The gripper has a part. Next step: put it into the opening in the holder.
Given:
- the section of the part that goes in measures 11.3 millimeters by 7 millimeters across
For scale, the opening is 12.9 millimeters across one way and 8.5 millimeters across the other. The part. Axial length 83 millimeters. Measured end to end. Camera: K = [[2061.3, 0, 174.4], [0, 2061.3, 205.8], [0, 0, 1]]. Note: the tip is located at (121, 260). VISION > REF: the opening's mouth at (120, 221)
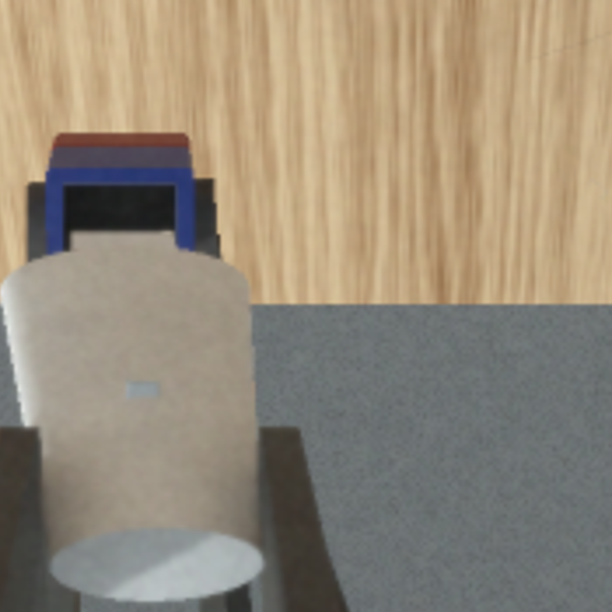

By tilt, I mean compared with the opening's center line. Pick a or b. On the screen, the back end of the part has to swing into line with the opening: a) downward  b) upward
b
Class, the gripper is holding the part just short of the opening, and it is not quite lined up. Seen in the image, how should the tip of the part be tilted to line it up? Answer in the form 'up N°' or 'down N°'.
down 2°
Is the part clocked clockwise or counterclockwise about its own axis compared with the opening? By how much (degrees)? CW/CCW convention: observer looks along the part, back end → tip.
0 degrees
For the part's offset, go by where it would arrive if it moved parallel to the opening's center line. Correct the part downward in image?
No
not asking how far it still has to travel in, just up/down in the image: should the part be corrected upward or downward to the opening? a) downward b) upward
b
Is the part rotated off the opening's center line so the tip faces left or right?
left
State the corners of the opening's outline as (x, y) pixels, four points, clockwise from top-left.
(64, 185), (175, 185), (175, 256), (65, 257)
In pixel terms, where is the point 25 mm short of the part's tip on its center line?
(129, 327)
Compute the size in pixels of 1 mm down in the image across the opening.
8.3
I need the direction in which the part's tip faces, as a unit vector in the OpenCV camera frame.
[-0.06, -0.24, 0.97]
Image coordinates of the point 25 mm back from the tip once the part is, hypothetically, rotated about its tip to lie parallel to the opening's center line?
(119, 320)
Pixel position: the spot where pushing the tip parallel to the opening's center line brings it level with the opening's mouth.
(122, 237)
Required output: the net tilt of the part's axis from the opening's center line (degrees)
3 degrees
